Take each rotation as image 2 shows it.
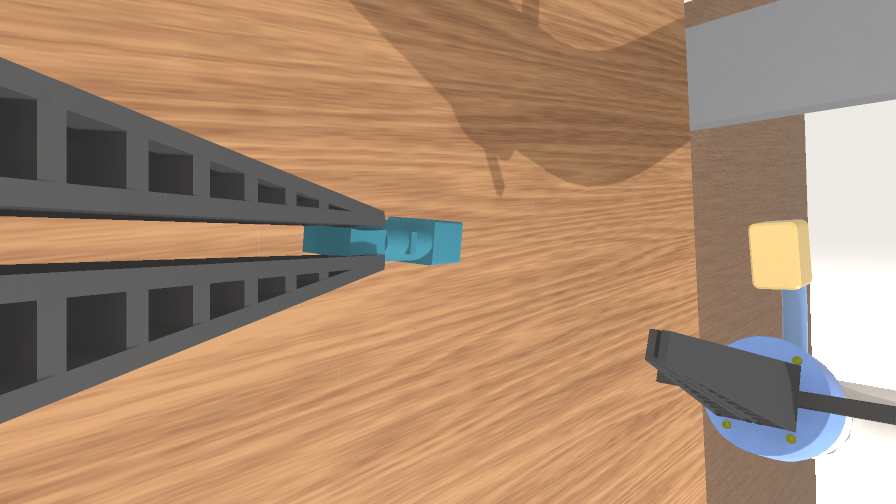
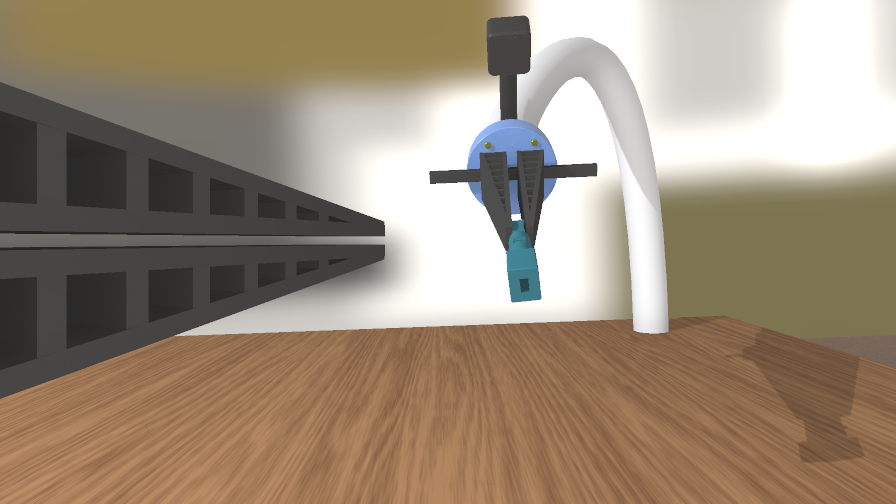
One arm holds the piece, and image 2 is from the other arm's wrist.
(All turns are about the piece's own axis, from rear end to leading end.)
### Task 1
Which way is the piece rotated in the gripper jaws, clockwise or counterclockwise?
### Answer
Counterclockwise

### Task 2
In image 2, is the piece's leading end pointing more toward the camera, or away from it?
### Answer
Toward
